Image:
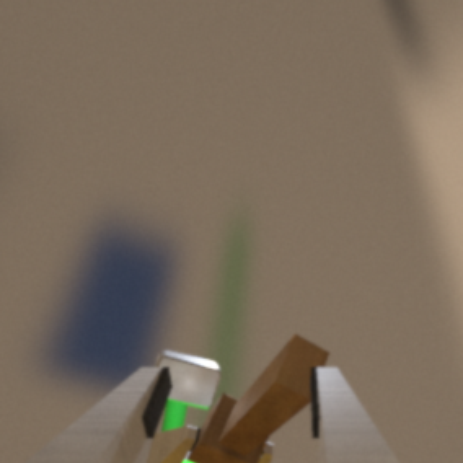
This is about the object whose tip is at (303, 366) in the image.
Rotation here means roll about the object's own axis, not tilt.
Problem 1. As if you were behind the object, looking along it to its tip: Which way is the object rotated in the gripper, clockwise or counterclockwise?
Counterclockwise
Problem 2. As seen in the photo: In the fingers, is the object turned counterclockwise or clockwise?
Clockwise
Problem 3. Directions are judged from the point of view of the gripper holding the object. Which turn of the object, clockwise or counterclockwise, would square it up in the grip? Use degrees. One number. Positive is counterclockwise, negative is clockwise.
-15
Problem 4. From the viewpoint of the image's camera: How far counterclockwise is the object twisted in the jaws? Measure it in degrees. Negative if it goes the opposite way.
-15
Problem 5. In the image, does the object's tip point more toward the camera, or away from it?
Toward
